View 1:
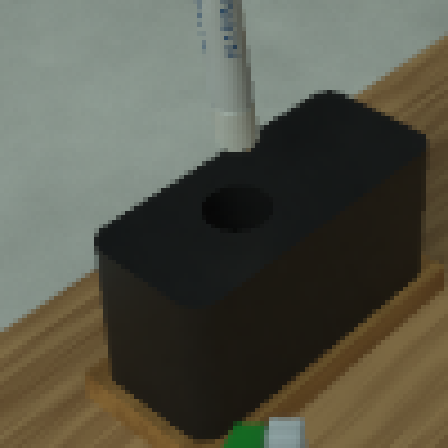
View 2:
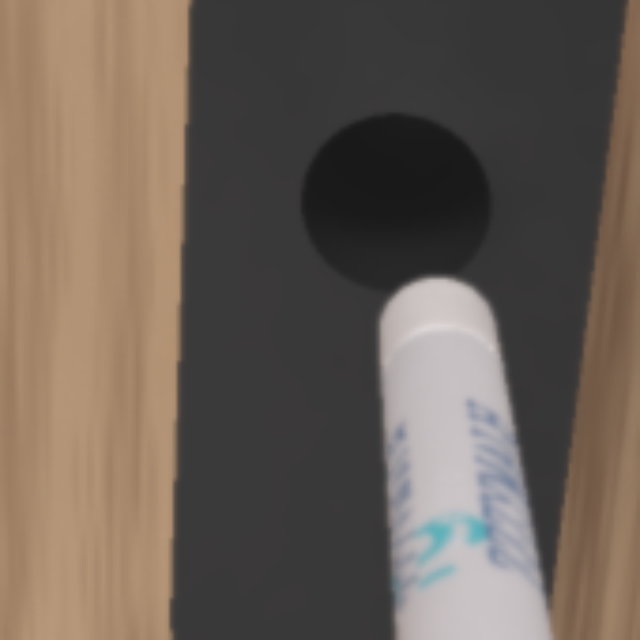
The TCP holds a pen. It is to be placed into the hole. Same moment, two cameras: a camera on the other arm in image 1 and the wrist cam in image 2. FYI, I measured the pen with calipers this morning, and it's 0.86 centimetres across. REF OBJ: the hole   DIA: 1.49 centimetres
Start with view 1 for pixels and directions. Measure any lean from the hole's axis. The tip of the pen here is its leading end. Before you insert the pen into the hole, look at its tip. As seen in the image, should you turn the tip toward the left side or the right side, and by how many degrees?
The left side, 4 degrees
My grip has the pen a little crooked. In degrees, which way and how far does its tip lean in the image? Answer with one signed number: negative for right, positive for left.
-4°
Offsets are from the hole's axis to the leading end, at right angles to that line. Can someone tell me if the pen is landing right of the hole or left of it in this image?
It's landing right of it.
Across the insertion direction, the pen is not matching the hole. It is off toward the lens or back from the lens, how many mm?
Back from the lens, 6.0 mm.
